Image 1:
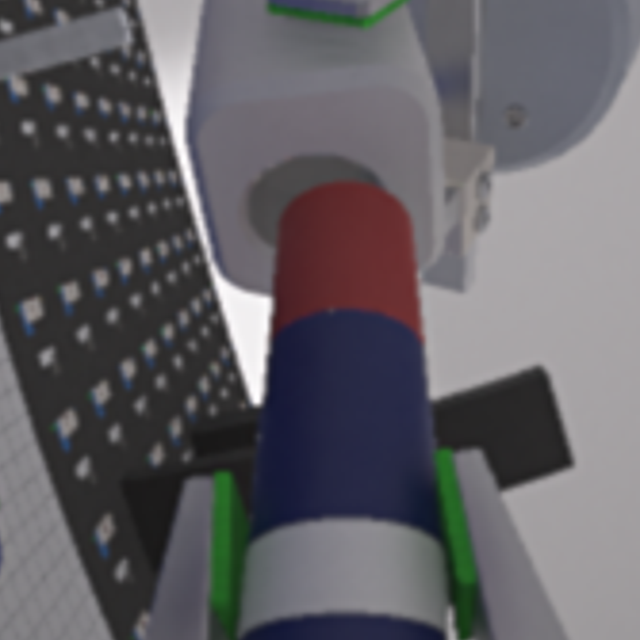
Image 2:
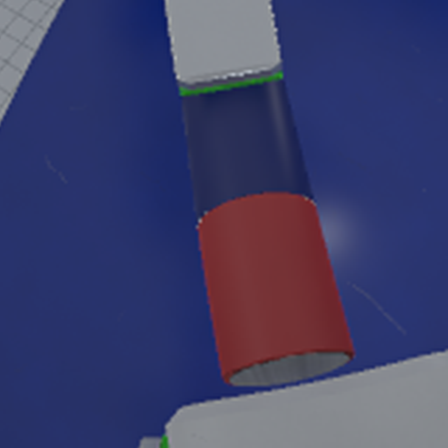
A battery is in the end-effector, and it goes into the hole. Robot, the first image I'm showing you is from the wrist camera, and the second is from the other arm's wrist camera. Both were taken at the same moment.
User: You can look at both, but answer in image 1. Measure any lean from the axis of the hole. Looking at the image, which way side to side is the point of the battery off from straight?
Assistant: Right

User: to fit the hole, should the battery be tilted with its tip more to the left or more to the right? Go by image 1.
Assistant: left

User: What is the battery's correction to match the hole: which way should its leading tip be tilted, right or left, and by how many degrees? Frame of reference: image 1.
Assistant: Left, 4 degrees

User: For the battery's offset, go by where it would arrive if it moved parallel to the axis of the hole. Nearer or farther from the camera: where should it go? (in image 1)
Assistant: nearer

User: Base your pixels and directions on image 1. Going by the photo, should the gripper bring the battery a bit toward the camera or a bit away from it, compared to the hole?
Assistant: A bit toward the camera, 0.7 mm.

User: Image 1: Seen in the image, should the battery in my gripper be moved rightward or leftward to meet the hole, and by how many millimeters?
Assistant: Leftward, 3.9 mm

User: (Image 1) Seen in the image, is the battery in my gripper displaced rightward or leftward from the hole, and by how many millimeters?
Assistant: Rightward, 3.9 mm

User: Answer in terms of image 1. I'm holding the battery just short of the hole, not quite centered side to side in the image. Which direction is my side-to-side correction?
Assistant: Leftward.
